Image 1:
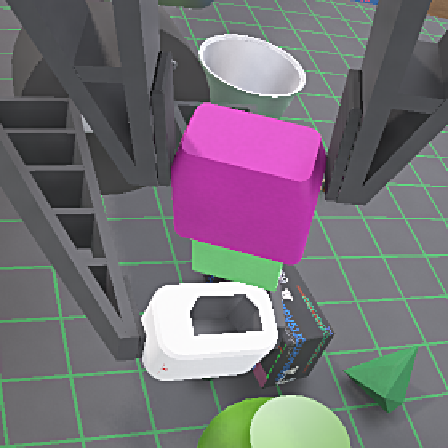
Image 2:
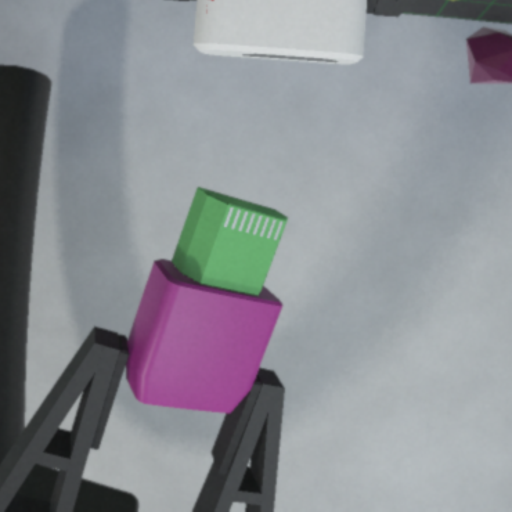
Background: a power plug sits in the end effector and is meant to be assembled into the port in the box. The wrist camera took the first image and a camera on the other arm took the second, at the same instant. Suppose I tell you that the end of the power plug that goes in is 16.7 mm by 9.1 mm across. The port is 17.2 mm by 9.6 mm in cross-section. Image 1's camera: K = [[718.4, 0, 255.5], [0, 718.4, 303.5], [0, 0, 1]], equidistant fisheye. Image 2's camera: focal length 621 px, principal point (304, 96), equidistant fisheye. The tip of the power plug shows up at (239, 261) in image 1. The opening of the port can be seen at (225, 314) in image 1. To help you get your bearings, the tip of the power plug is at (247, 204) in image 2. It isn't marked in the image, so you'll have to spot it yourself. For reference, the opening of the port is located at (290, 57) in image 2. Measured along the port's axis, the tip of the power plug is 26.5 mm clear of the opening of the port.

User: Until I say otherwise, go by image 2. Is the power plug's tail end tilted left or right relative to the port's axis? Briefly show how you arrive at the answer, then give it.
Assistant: Tip at (247, 204)
30 mm back along its center line: (194, 352)
If it were straight, that would be at (239, 359)
The difference has a component of 45.0 px left
At about 5.36 px/mm, that's 45.0 / 5.36 = 8.4 mm
Its tail end leans asin(8.4 / 30) = 16° that way, so its tip points right
Final answer: left

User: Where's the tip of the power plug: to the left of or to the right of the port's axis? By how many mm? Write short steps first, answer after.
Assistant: Tip at (247, 204), port at (290, 57)
Gap along the axis ≈ 26.5 mm
Pushed straight in, it lands at (257, 55)
Its miss has a component of 32.7 px left
Scale that way ≈ 5.68 px/mm
Offset = 32.7 / 5.68 = 5.8 mm
Final answer: left, 5.8 mm

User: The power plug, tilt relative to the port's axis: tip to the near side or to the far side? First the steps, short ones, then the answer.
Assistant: If it were straight, the power plug would be seen about 100° from end-on
It's seen about 98° from end-on
Its tail end leans 100 - 98 = 2° to the near side, so its tip points to the far side
Final answer: far side

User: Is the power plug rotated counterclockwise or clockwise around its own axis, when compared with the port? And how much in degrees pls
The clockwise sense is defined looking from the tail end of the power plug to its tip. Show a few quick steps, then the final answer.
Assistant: Across its tip, its midline runs from (206, 192) to (286, 215)
Matched to the port, that would run from (203, 188) to (291, 220)
So it's rolled about 27° clockwise
Final answer: clockwise, 27°
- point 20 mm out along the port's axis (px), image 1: (255, 277)
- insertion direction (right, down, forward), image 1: [-0.35, 0.39, 0.85]
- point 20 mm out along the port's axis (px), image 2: (282, 170)
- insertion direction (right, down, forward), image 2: [0.07, -1.00, 0.00]
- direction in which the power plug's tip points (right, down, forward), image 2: [0.34, -0.94, 0.06]
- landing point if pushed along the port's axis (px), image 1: (201, 313)

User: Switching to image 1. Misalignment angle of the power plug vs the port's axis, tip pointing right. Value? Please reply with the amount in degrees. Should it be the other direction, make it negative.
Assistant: +16

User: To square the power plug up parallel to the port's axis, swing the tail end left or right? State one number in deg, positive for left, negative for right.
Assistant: -16

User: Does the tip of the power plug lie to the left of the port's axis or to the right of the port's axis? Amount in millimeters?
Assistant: left, 5.8 mm

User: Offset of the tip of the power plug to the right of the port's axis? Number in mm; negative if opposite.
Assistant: -5.8
